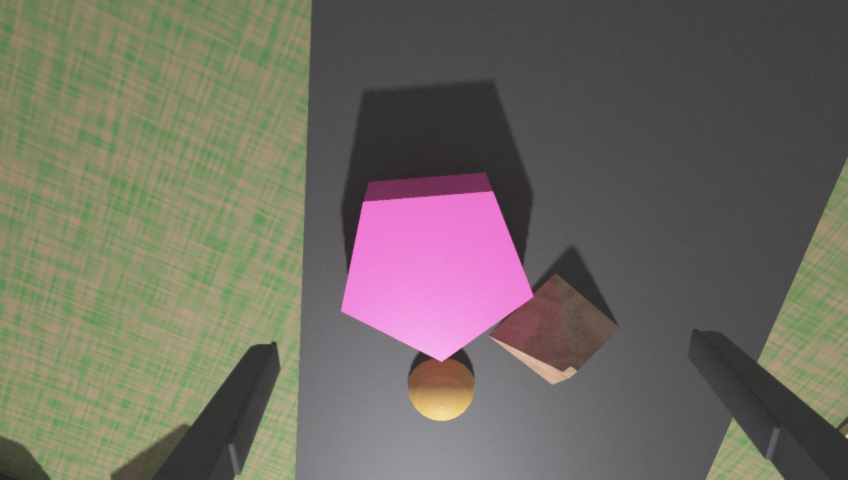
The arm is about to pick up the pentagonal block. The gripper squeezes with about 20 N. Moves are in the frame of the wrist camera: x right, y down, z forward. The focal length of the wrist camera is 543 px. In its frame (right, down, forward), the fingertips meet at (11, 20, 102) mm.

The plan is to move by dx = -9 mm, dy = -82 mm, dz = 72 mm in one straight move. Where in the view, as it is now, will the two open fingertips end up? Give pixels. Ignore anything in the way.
(310, 51) and (550, 43)

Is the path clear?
Yes
